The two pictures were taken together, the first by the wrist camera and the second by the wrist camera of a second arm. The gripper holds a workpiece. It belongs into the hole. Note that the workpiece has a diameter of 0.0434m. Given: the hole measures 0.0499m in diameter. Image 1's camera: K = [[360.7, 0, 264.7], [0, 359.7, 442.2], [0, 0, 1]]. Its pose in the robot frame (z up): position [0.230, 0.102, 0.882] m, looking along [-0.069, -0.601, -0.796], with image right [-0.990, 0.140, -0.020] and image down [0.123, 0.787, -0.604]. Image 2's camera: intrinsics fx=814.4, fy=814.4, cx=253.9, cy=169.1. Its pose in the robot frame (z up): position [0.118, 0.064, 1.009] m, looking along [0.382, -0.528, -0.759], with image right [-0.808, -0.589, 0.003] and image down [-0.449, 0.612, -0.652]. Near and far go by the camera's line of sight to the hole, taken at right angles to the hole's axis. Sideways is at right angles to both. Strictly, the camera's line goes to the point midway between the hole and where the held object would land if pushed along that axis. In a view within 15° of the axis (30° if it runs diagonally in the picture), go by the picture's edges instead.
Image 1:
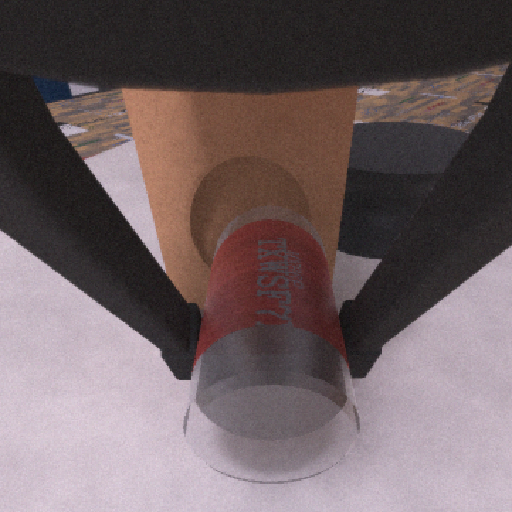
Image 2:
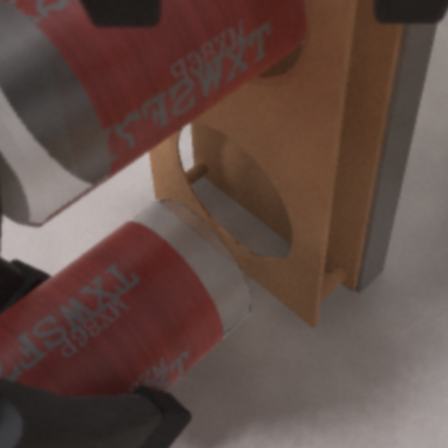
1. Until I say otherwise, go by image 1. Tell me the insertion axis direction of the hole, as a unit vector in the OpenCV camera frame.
[0.00, -0.80, 0.60]

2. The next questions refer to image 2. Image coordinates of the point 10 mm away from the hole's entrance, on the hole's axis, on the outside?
(205, 214)

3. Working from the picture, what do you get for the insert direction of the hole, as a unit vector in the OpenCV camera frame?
[0.70, -0.54, 0.47]

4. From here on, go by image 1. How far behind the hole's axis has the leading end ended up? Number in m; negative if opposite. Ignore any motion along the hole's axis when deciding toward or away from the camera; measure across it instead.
0.0049

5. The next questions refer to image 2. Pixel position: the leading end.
(203, 256)

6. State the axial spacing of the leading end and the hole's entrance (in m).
0.0184 m

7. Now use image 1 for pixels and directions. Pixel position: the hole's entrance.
(250, 231)

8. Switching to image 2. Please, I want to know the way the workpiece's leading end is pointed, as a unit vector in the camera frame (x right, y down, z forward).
[0.70, -0.54, 0.47]

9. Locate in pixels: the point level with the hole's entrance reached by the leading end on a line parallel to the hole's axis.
(247, 220)

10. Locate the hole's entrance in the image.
(229, 195)

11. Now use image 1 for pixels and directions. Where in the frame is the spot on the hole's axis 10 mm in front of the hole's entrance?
(250, 242)

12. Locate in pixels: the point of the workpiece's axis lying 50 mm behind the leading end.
(270, 346)

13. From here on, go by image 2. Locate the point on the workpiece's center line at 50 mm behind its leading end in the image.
(66, 368)

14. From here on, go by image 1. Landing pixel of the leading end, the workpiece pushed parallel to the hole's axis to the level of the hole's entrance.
(269, 244)

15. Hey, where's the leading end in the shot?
(269, 266)
